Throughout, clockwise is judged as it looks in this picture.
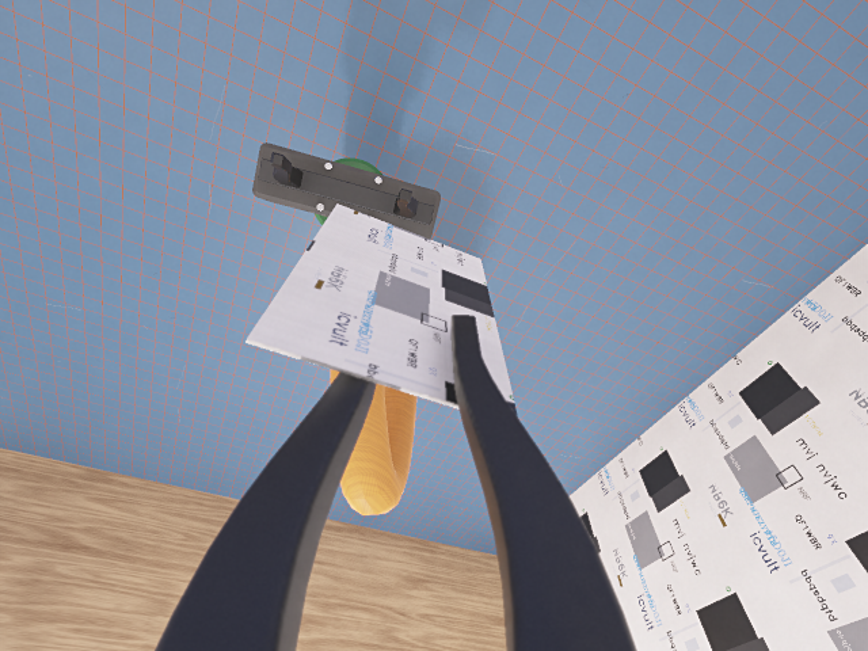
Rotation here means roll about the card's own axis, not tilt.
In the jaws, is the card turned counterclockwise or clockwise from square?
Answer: Clockwise
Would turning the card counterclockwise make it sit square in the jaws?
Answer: Yes
